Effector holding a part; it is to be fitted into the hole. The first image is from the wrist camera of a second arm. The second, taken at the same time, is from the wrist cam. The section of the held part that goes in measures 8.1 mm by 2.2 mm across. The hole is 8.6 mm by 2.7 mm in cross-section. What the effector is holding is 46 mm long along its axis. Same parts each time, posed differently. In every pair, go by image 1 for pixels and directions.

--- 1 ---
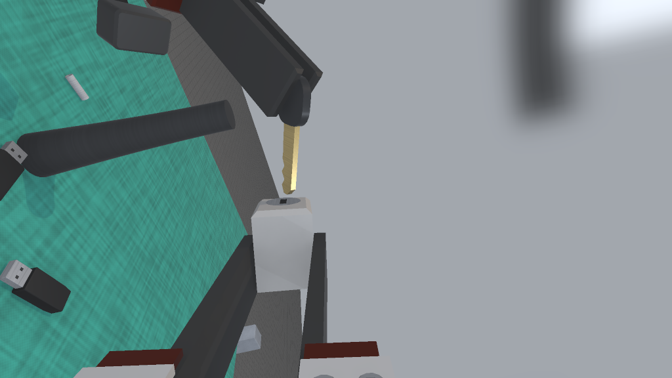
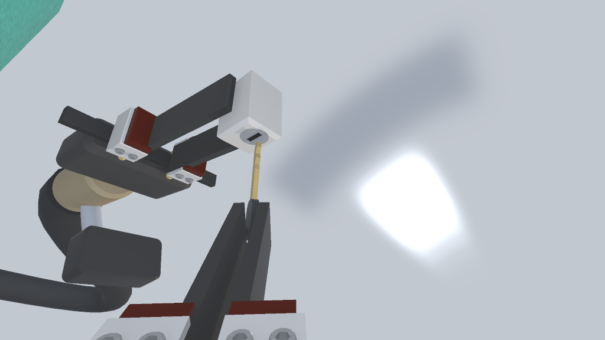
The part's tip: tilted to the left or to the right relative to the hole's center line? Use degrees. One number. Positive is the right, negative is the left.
-6

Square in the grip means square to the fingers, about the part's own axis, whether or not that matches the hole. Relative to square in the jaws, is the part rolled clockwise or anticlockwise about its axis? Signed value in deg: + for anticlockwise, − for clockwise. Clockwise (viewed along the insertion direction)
-16
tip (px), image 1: (287, 193)
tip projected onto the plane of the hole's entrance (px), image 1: (288, 200)
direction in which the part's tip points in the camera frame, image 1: [-0.11, 0.93, 0.36]

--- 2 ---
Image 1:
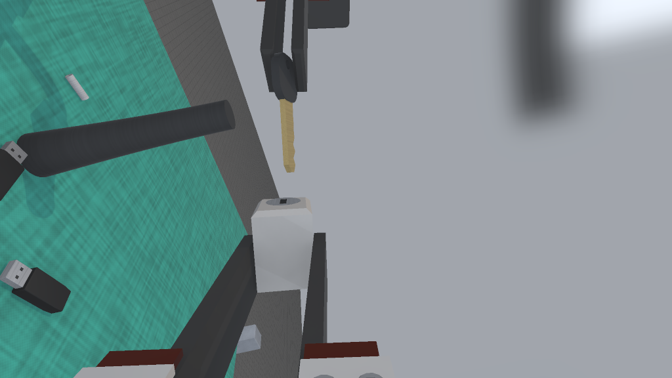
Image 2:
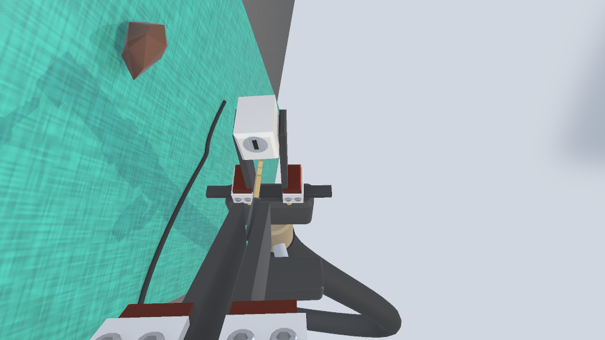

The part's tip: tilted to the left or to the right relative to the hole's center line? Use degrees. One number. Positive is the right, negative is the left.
0

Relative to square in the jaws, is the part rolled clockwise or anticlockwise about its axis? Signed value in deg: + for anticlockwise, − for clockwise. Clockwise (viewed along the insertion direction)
-16
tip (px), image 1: (290, 172)
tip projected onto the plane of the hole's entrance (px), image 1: (292, 200)
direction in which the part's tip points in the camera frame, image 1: [0.05, 1.00, 0.04]

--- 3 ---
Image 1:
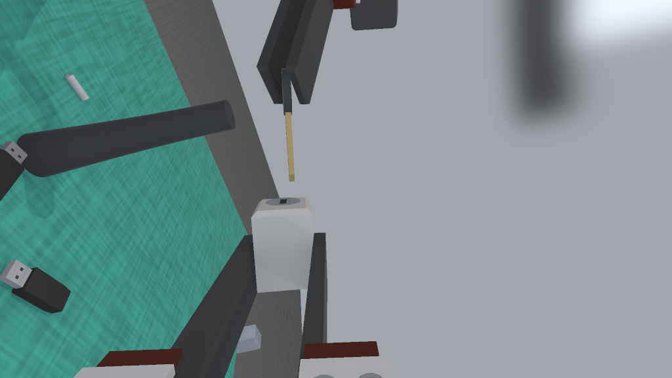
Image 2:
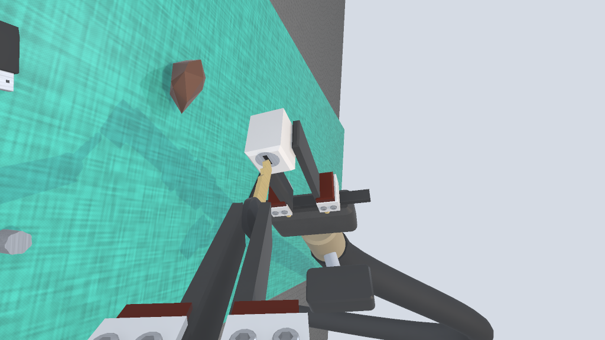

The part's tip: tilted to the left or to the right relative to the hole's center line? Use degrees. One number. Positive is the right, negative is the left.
0

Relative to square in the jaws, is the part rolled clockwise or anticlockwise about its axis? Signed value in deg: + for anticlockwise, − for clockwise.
22
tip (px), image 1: (292, 181)
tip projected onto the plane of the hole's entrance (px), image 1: (292, 197)
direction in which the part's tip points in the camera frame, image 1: [0.05, 1.00, 0.05]

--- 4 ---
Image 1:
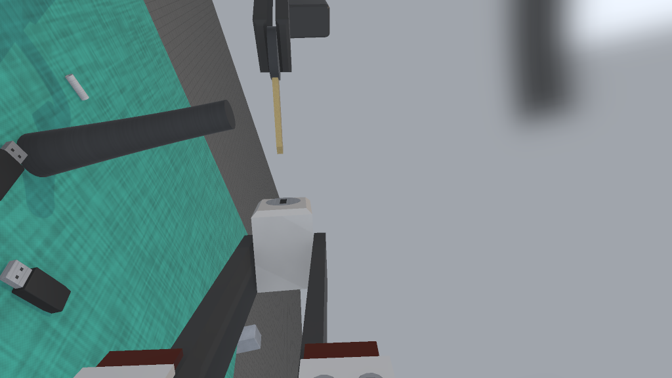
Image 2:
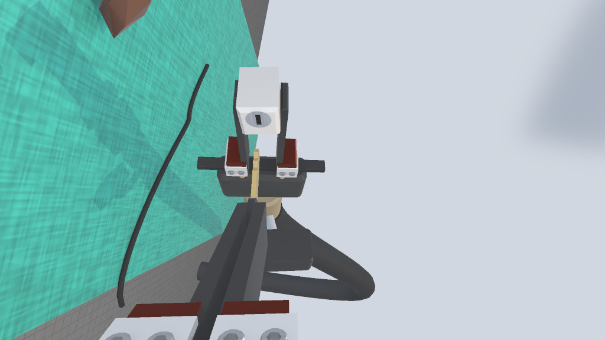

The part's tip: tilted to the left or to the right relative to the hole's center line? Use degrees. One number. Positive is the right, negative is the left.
0

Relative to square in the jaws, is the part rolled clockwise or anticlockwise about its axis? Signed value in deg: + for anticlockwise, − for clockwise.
0
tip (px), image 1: (280, 153)
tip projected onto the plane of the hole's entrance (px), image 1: (283, 201)
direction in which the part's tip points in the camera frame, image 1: [0.03, 0.98, 0.19]

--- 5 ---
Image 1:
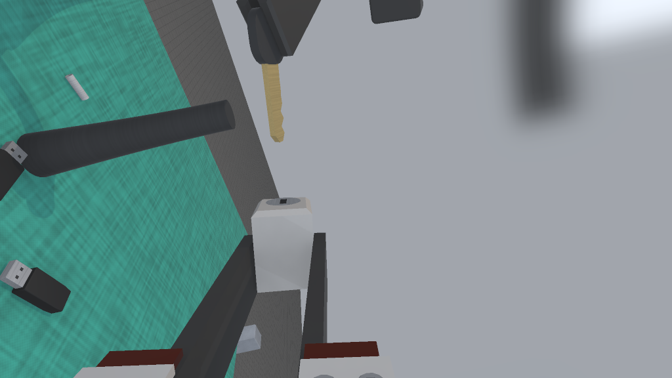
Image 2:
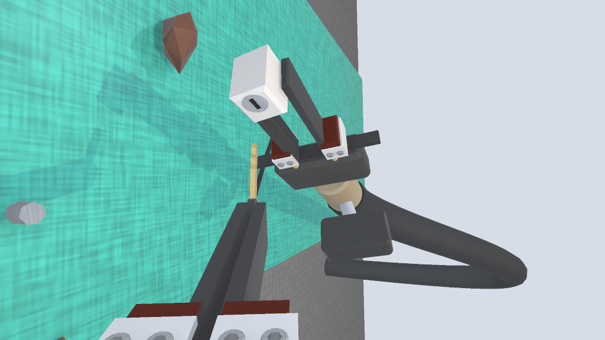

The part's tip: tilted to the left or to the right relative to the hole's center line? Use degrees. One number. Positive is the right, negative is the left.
3

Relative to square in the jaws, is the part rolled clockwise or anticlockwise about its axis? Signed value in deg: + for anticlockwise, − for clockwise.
0
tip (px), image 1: (279, 141)
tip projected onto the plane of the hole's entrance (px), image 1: (283, 202)
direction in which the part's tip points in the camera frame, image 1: [0.06, 0.94, 0.34]

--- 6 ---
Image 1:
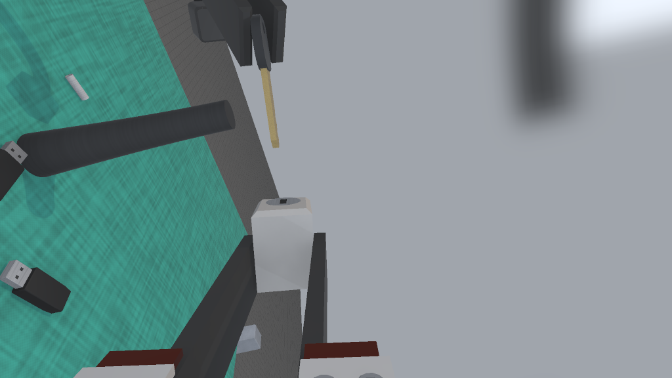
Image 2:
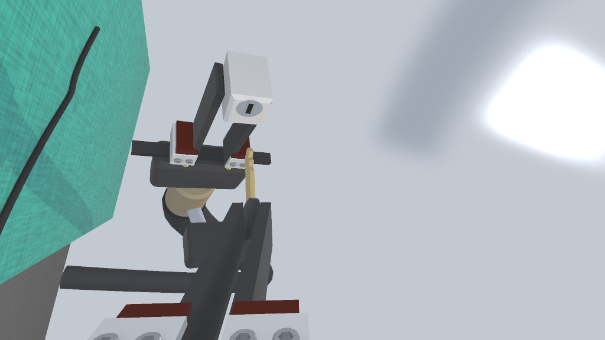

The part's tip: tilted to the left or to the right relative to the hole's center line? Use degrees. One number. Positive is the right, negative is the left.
4

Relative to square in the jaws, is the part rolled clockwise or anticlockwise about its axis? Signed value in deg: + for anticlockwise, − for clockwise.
-24
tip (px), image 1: (276, 147)
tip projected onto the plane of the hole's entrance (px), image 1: (279, 203)
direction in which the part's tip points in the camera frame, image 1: [0.11, 0.97, 0.20]
